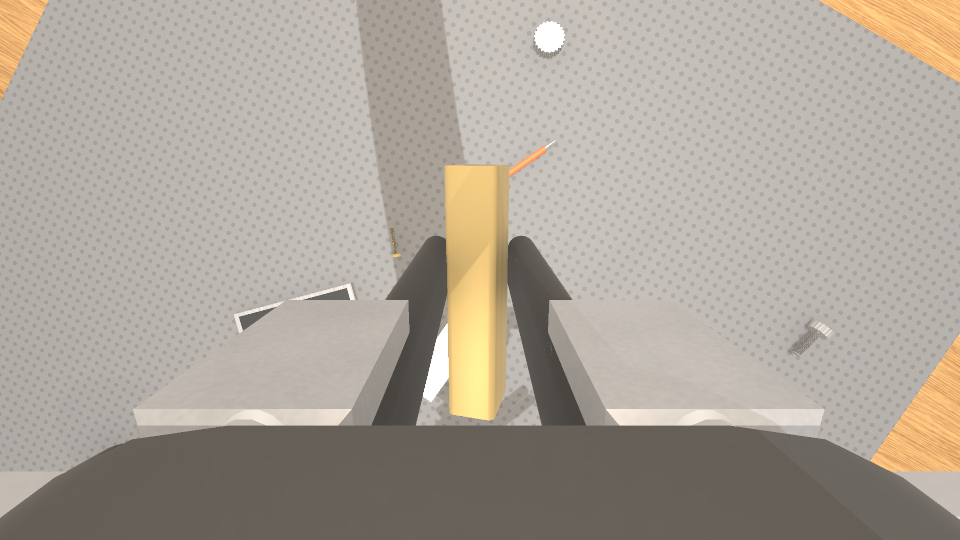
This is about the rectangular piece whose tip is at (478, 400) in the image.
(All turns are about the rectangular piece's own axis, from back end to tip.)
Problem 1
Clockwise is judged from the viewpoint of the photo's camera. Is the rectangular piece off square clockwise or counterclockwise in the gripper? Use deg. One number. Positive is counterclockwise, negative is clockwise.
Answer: -15
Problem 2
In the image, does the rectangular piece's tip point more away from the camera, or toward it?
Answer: away
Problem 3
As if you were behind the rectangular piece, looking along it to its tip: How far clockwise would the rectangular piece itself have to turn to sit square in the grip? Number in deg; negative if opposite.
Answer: -15
